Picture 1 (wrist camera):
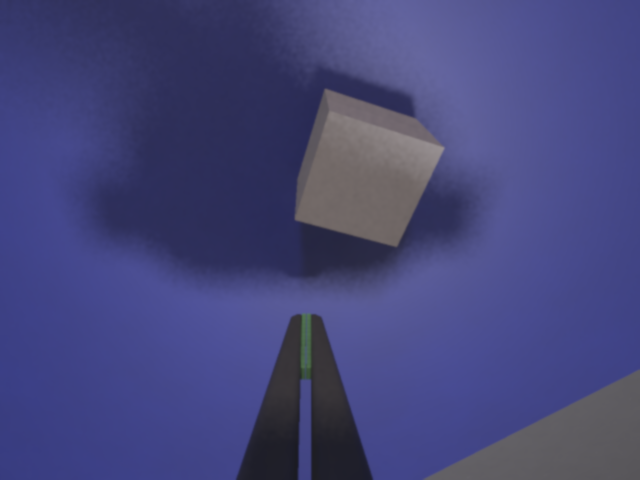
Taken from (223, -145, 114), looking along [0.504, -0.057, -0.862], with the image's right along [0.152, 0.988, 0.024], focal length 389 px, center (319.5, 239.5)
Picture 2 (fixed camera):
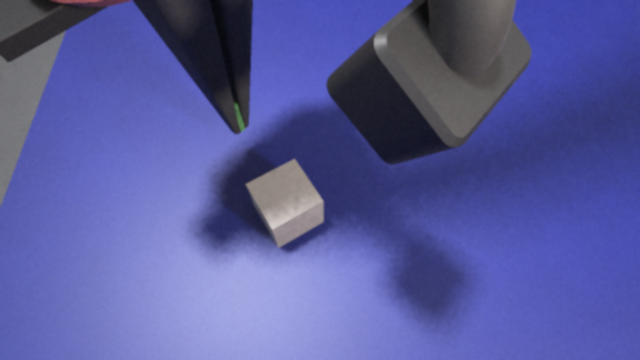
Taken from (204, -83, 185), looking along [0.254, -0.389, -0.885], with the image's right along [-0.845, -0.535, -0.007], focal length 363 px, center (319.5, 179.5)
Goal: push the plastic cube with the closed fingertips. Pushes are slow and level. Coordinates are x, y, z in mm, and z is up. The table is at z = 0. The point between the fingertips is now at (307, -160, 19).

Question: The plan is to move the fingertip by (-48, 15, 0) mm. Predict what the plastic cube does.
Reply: It slides, and turns clockwise by about 20° (seen from above).

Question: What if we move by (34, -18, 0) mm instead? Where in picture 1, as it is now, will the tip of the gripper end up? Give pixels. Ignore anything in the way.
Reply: (275, 394)

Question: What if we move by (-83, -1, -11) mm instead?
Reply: (244, 26)
